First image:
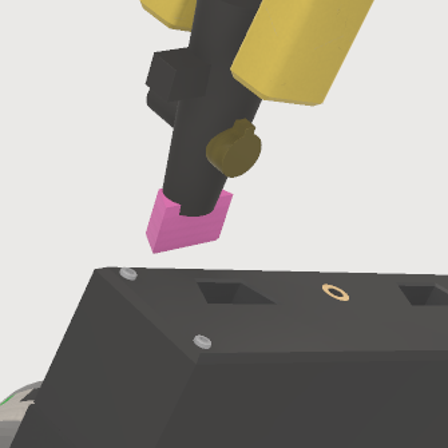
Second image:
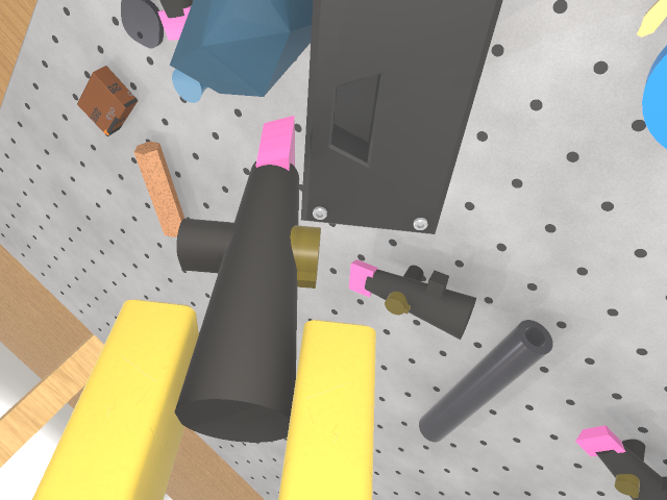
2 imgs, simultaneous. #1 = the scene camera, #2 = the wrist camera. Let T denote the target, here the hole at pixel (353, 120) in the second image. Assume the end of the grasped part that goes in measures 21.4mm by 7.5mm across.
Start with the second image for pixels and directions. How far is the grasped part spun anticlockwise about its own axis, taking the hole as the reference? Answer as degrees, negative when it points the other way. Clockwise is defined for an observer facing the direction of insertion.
+1
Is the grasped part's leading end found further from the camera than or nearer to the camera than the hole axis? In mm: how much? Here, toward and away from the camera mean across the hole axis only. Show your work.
The second image: tip at [280, 144], hole at [353, 120]
The first image: tip at [176, 239], hole at [232, 291]
Let g be the gap along the axis, d the offset away from the second image's camera, and s the offset to the right in the second image
s ≈ -17.1 mm
In the second image it looks 7.0 mm out along the axis: 0.52 g + 0.85 d + 0.1 s = 7.0
In the first image it looks 5.5 mm out along the axis: 0.93 g - 0.27 d - 0.24 s = 5.5
Solving: g = 3.8 mm, d = 7.9 mm
Answer: Further, 7.9 mm
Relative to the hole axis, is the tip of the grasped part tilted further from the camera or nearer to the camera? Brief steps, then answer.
If it were straight, the grasped part would be seen about 35° from end-on
It's seen about 47° from end-on
Its rear end leans 47 - 35 = 12° further from the camera, so its tip points nearer to the camera
Answer: Nearer
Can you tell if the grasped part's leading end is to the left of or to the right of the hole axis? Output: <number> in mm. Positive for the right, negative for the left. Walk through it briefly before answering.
Tip at [280, 144], hole at [353, 120]
Gap along the axis ≈ 3.8 mm
Pushed straight in, it lands at [282, 136]
Its miss has a component of 68.0 px to the left
Scale that way ≈ 3.97 px/mm
Offset = 68.0 / 3.97 = 17.1 mm
Answer: -17.1
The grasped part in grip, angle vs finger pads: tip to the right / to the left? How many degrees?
Left, 2 degrees
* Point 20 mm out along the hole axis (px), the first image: [267, 221]
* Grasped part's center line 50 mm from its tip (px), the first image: [231, 62]
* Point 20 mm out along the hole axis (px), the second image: [349, 168]
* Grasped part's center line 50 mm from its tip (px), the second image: [251, 325]
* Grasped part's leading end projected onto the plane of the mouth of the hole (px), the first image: [170, 252]
